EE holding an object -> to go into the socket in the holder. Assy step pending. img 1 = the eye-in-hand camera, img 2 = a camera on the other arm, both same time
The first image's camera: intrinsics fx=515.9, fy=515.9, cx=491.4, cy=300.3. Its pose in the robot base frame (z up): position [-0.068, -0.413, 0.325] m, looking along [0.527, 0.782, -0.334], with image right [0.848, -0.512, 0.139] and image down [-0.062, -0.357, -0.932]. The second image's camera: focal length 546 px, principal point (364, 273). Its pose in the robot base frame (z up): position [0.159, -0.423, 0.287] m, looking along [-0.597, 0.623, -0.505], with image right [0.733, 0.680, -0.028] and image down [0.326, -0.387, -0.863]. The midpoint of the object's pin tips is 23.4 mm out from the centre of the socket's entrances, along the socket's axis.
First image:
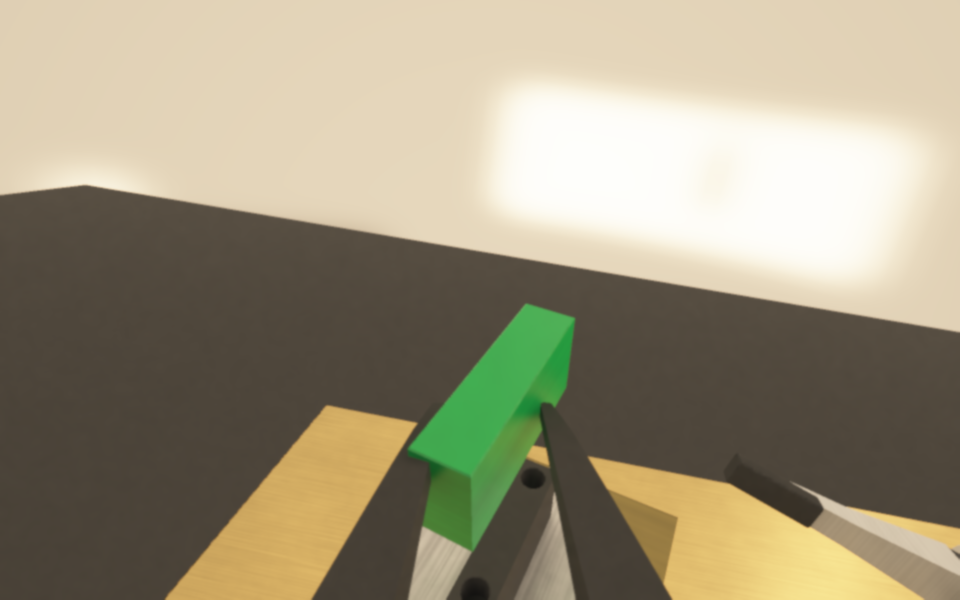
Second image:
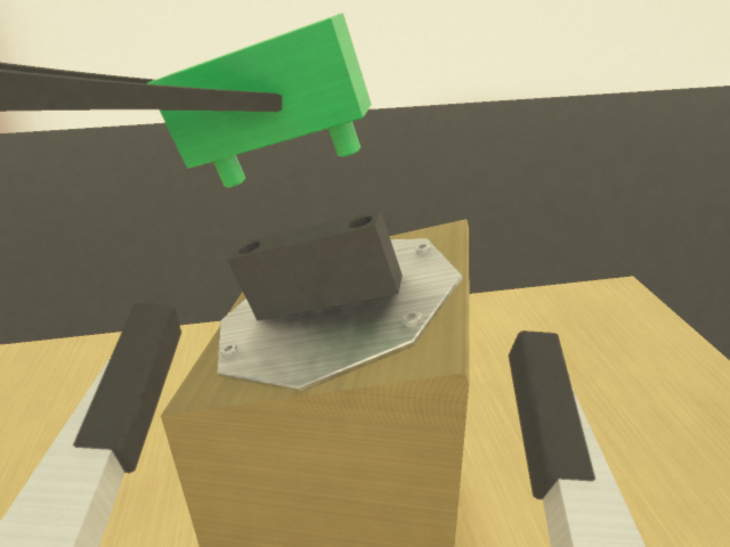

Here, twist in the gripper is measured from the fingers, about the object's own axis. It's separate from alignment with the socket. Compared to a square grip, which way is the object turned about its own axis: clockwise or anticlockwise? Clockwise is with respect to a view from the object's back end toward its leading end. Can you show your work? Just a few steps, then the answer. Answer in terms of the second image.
Across its leading end, its midline runs from (226, 185) to (360, 149)
Square in the fingers, that would run from (220, 196) to (359, 141)
So it's rolled about 27° clockwise
So: clockwise
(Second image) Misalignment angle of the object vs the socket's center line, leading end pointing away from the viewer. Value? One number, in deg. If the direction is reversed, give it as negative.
0
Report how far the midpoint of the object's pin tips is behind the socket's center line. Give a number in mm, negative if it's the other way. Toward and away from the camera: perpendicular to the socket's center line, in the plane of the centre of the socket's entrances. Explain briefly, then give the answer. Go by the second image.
The second image: leading end at (290, 168), socket at (302, 235)
The first image: leading end at (500, 471), socket at (506, 529)
Let g be the gap along the axis, d the offset away from the second image's camera, and s the offset to the right in the second image
s ≈ 4.9 mm
In the second image it looks 22.9 mm out along the axis: 0.94 g + 0.34 d = 22.9
In the first image it looks -2.8 mm across the axis (right is positive): -1.0 d - 0.01 s = -2.8
Solving: g = 23.4 mm, d = 2.8 mm
So: 2.8
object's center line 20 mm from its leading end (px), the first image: (502, 426)
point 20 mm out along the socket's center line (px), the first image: (508, 492)
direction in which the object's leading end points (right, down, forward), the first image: [-0.01, 0.82, 0.57]
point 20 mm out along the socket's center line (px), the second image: (281, 184)
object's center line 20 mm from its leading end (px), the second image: (268, 112)
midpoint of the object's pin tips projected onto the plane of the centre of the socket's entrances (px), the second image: (314, 227)
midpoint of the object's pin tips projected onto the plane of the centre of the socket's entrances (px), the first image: (499, 515)
